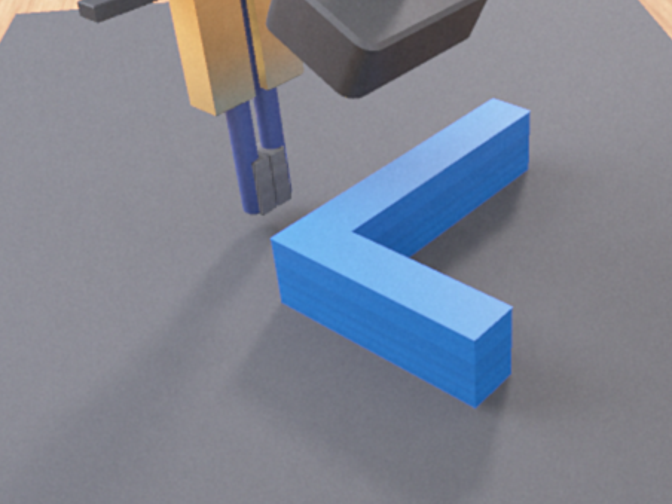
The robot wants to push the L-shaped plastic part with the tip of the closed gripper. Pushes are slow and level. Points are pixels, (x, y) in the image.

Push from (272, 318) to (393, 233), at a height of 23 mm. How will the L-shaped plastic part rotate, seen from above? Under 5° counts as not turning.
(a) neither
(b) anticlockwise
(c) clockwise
a
